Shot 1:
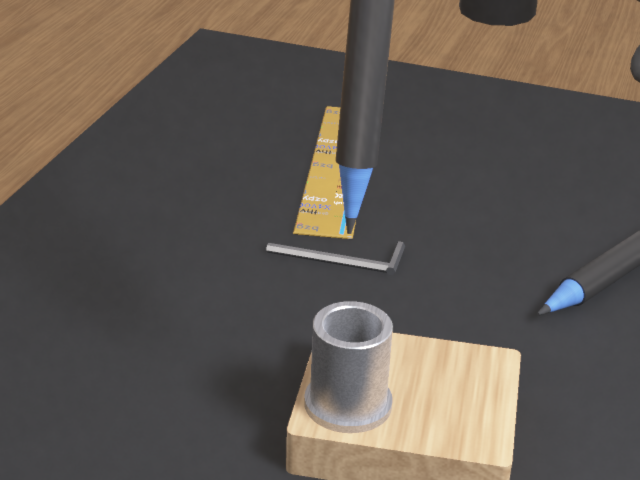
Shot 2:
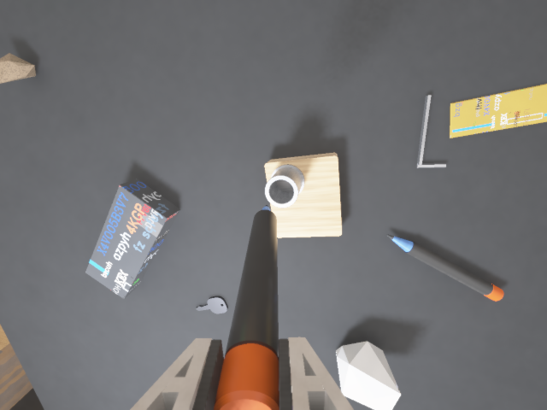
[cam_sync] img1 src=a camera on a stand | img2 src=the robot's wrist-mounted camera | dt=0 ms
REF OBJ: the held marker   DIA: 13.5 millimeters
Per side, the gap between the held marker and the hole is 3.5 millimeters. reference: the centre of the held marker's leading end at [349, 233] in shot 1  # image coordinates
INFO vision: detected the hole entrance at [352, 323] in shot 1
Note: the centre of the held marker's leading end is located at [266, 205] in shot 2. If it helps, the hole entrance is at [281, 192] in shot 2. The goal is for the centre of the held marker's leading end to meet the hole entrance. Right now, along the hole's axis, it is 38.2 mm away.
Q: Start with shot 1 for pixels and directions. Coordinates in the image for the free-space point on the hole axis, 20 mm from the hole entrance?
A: [355, 275]
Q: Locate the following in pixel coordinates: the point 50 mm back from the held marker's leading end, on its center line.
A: [364, 84]
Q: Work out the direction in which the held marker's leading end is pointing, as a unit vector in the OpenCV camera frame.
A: [-0.08, 0.93, 0.36]
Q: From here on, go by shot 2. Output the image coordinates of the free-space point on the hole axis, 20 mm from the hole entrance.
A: [276, 200]
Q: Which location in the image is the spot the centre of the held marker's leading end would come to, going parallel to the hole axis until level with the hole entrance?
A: [277, 189]
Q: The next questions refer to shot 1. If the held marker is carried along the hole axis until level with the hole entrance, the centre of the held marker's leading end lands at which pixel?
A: [344, 327]
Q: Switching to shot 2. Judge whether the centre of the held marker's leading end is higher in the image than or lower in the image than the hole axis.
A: Higher
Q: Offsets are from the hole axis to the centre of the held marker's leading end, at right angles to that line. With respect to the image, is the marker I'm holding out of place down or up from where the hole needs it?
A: up
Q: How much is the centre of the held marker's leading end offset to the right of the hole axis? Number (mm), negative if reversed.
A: -3
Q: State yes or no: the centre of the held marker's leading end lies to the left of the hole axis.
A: Yes
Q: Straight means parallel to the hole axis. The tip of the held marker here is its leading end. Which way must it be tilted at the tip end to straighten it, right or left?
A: right
